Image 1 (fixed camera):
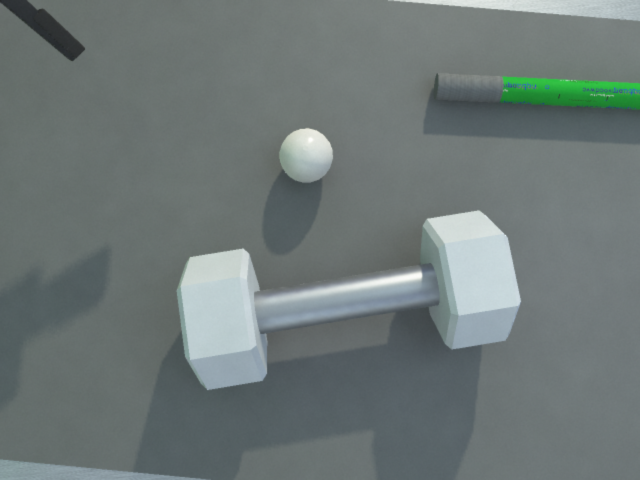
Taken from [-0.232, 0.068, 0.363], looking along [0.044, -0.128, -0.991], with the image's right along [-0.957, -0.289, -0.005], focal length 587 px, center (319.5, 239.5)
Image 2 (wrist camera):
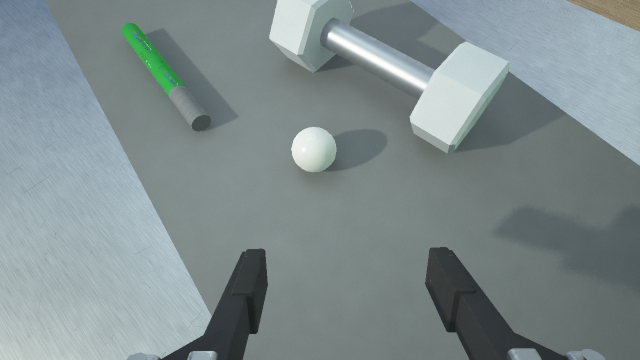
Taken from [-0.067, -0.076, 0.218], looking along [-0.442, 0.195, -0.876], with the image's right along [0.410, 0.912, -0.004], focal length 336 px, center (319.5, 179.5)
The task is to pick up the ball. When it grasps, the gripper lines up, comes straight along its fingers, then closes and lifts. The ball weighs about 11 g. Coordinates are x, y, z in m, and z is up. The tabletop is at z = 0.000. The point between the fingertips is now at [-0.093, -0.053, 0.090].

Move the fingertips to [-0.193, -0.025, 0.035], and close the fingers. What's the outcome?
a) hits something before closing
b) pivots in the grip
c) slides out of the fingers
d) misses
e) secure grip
c

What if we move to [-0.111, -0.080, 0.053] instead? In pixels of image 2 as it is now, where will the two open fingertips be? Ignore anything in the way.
[214, 276] and [339, 275]

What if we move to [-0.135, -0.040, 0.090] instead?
[262, 169] and [400, 168]
